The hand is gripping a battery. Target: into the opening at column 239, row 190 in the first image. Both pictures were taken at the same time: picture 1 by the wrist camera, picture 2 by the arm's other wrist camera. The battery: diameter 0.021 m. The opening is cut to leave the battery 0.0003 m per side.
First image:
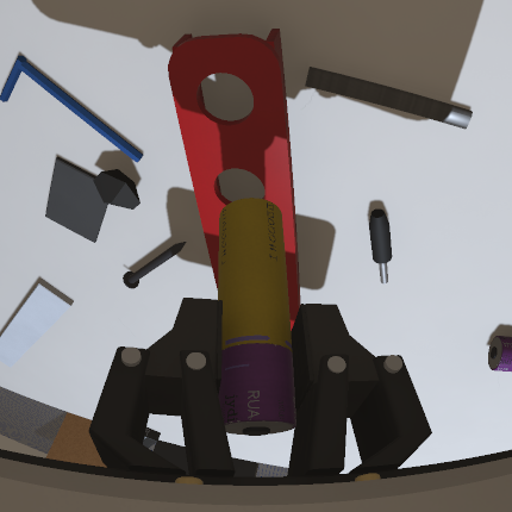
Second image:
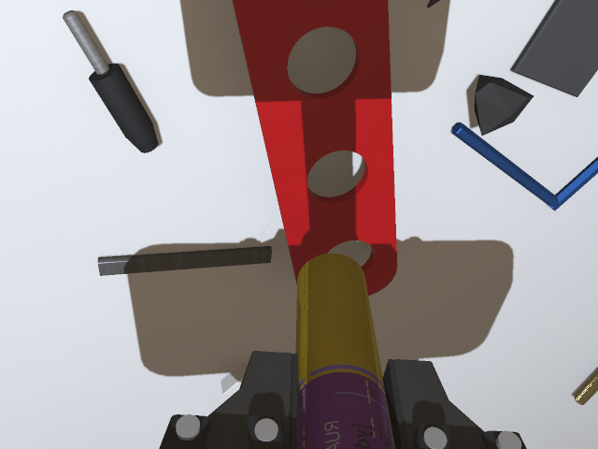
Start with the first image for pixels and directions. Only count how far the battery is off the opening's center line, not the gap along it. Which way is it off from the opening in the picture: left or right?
Right

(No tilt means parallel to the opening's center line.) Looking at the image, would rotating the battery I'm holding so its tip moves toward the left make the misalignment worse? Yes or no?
Yes

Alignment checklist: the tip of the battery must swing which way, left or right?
right

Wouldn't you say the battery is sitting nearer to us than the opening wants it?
Yes

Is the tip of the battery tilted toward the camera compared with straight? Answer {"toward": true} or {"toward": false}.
{"toward": true}

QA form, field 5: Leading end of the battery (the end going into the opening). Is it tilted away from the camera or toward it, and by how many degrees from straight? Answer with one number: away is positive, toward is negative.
-9°
